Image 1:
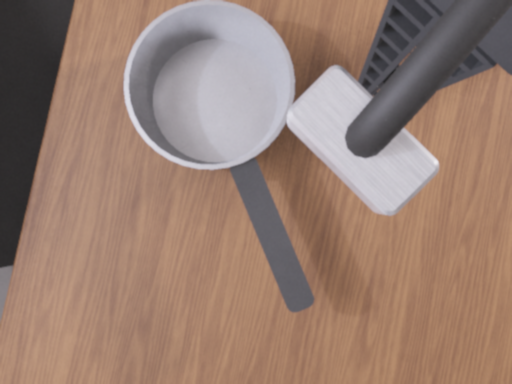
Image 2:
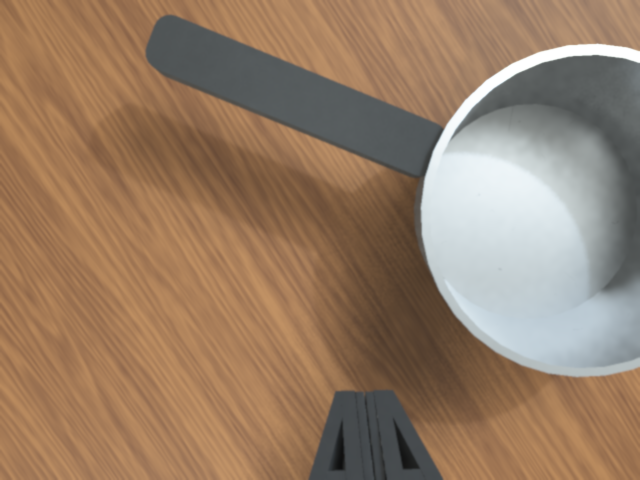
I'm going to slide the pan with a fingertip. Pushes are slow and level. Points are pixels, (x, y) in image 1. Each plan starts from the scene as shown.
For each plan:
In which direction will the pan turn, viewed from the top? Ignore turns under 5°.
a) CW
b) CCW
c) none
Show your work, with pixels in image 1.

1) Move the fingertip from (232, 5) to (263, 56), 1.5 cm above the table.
Center of mass: (216, 103)
Looking along the push, its line passes 5.5 cm left of the center of mass.
Pushing on the left turns it clockwise.
Answer: a

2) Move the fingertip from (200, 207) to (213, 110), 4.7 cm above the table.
Center of mass: (216, 103)
The line of the push goes through the center of mass.
That leaves almost no lever to turn it.
Answer: c

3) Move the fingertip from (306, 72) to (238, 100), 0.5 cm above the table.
Center of mass: (216, 103)
The line of the push goes through the center of mass.
That leaves almost no lever to turn it.
Answer: c
